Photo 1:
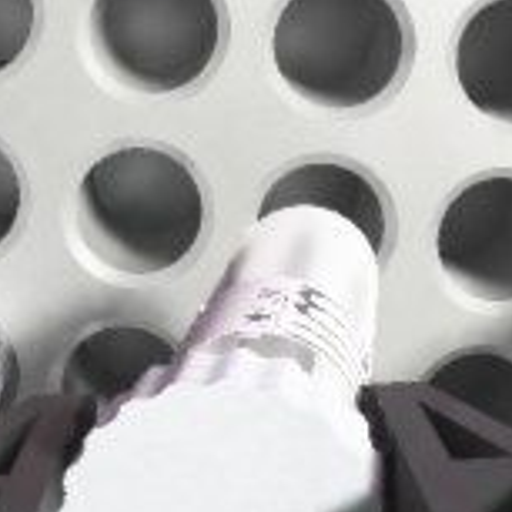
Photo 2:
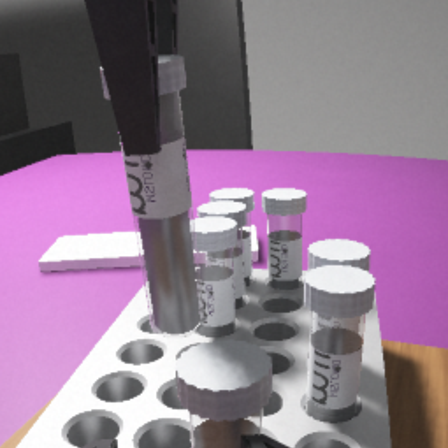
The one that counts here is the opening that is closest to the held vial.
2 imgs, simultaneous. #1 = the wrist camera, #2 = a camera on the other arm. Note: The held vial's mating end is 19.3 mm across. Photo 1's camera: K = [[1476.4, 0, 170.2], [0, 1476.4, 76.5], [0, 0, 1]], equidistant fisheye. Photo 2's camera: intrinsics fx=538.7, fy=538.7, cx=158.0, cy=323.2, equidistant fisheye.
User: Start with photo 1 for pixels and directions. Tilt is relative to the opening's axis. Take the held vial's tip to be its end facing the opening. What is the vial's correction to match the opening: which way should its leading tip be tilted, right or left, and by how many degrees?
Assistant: Left, 7 degrees
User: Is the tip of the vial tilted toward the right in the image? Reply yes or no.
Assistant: yes
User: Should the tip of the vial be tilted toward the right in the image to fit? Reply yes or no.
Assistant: no
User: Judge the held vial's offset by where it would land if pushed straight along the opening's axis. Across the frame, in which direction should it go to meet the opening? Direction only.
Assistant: right
